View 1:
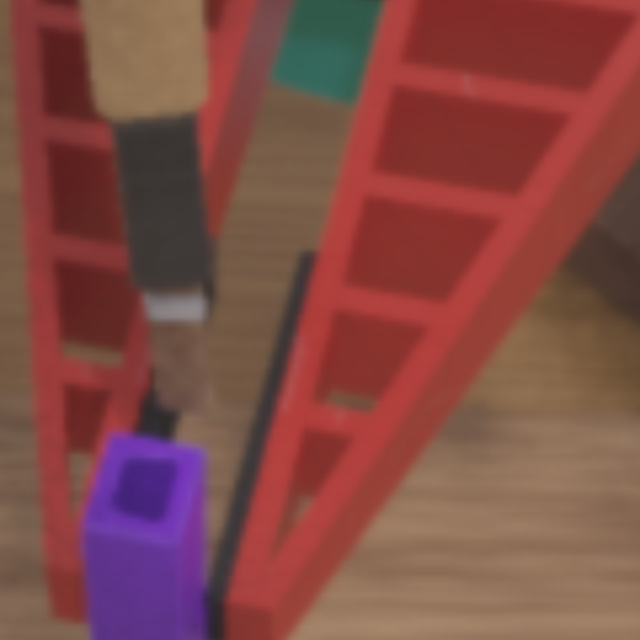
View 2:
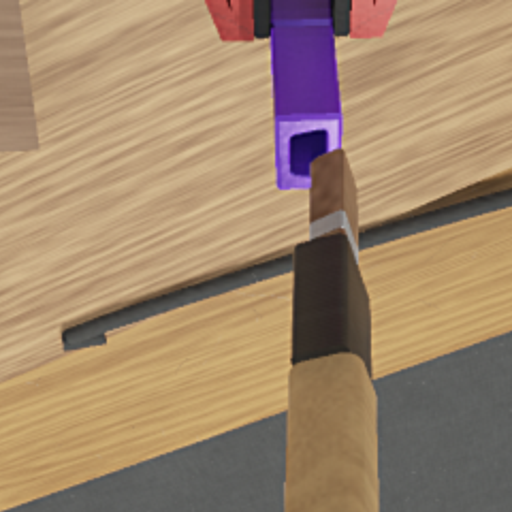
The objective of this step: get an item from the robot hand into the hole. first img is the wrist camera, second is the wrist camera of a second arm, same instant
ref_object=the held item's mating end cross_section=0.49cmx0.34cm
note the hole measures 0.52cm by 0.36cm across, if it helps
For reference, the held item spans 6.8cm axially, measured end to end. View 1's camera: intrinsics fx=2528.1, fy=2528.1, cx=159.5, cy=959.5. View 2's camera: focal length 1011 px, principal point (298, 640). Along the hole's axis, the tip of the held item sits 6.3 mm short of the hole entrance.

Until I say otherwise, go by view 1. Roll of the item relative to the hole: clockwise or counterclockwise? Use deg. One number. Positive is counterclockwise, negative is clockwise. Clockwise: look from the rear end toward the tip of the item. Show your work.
Across its tip, its midline runs from (162, 391) to (206, 386)
Matched to the hole, that would run from (163, 386) to (205, 392)
So it's rolled about 18° counterclockwise
Answer: 18

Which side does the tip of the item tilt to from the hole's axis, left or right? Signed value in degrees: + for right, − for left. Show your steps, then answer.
Tip at (184, 389)
20 mm back along its center line: (158, 150)
If it were straight, that would be at (181, 147)
The difference has a component of 22.9 px left
At about 18.36 px/mm, that's 22.9 / 18.36 = 1.2 mm
Its rear end leans asin(1.2 / 20) = 3° that way, so its tip points right
Answer: 3

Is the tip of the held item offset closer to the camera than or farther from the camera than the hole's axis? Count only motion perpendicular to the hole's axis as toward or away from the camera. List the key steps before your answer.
View 1: tip at (184, 389), hole at (144, 485)
View 2: tip at (333, 169), hole at (308, 155)
Let g be the gap along the axis, d the offset away from view 1's camera, and s the offset to the right in view 1
s ≈ 2.7 mm
In view 1 it looks 5.7 mm out along the axis: 0.61 g + 0.79 d - 0.01 s = 5.7
In view 2 it looks 1.3 mm out along the axis: 0.58 g - 0.8 d - 0.16 s = 1.3
Solving: g = 6.3 mm, d = 2.4 mm
Answer: farther
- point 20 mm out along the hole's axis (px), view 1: (135, 264)
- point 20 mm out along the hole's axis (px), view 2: (319, 302)
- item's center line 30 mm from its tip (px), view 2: (332, 428)
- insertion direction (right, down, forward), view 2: [-0.04, -0.87, 0.49]
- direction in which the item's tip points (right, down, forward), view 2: [0.02, -0.88, 0.47]
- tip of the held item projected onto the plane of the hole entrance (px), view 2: (329, 125)
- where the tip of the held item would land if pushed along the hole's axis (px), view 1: (185, 454)
